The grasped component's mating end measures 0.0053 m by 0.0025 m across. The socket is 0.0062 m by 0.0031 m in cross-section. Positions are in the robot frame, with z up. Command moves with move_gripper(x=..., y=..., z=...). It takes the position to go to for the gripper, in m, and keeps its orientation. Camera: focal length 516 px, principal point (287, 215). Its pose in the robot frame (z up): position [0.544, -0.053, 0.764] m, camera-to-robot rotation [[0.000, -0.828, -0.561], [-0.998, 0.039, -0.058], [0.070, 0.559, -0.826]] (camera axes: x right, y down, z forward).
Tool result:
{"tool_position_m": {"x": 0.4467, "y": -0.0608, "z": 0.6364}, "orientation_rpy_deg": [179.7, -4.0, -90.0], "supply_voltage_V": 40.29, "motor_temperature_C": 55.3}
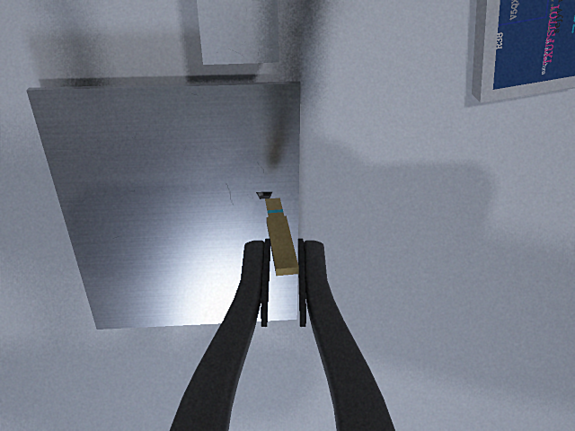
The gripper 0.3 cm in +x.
move_gripper(x=0.4497, y=-0.0608, z=0.6364)
